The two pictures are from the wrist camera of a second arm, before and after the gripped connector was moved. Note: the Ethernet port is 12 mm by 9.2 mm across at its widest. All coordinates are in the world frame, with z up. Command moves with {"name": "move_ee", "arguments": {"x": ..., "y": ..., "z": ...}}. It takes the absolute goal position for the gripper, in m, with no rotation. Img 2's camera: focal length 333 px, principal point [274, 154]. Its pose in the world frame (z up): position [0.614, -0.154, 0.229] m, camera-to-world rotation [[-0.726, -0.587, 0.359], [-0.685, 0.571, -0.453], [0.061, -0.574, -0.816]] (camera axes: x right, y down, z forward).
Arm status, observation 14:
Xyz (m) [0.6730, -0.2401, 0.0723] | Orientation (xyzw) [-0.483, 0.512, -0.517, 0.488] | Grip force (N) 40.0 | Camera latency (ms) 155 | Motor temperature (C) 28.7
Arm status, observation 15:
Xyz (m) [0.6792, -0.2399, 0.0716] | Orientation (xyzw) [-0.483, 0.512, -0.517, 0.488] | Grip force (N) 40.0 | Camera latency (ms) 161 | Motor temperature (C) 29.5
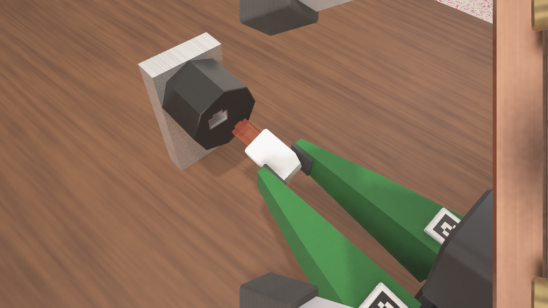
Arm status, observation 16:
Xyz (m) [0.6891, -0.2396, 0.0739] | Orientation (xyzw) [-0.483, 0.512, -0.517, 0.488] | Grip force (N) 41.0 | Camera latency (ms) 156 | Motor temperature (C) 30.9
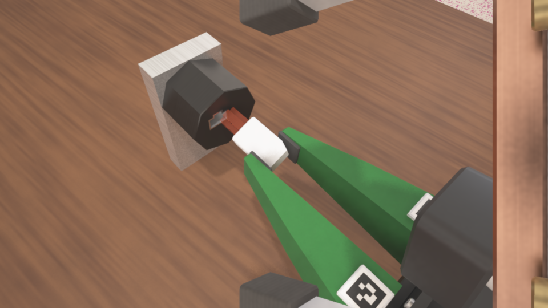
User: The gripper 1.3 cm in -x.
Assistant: {"name": "move_ee", "arguments": {"x": 0.6761, "y": -0.2396, "z": 0.0739}}
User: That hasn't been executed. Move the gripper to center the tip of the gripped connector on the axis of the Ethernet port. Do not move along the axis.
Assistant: {"name": "move_ee", "arguments": {"x": 0.6894, "y": -0.2339, "z": 0.0729}}
